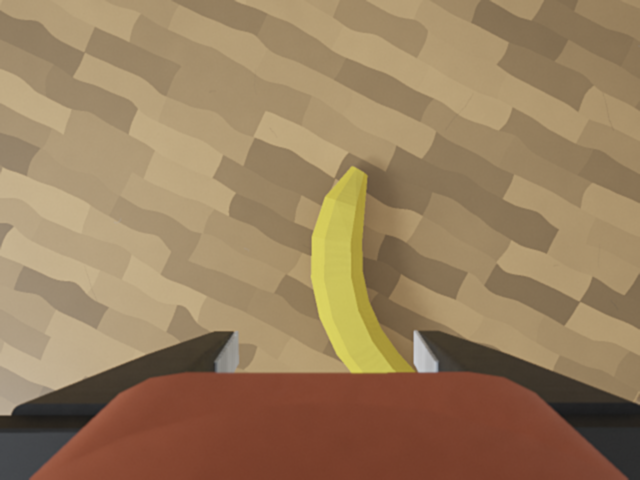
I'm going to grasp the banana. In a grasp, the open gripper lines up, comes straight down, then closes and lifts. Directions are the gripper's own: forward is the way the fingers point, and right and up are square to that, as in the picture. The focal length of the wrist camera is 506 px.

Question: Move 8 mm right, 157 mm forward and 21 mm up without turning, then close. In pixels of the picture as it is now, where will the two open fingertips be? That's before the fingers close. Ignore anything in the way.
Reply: (293, 241) and (382, 240)

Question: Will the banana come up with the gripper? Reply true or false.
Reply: true

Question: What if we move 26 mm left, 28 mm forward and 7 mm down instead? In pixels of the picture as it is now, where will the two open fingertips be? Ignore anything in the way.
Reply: (183, 343) and (332, 343)

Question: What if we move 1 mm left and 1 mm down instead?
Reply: (236, 351) and (411, 350)

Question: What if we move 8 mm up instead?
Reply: (238, 324) and (414, 323)

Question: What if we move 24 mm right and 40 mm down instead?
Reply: (313, 467) and (485, 467)
